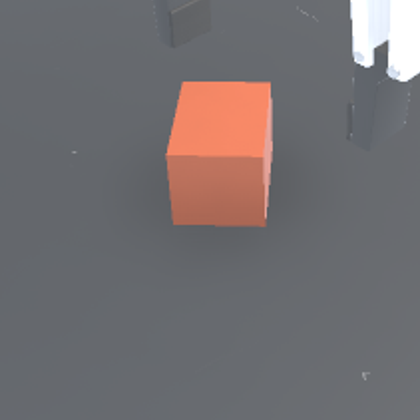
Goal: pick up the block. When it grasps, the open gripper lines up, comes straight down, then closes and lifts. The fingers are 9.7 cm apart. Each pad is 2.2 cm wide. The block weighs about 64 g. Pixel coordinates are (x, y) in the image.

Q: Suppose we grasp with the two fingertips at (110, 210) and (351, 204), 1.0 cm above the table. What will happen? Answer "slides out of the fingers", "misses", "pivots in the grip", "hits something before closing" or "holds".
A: holds
